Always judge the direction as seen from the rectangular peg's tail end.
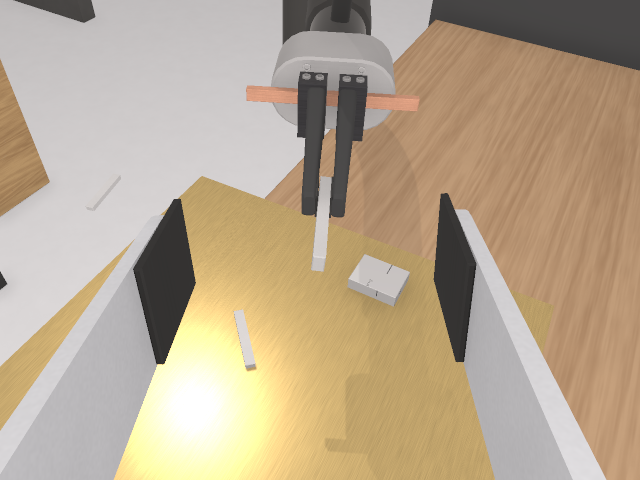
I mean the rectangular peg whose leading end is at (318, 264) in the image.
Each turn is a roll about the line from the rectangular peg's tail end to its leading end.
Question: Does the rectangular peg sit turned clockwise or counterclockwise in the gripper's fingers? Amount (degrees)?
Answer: Counterclockwise, 4.1 deg

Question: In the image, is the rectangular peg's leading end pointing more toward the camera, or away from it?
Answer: Toward
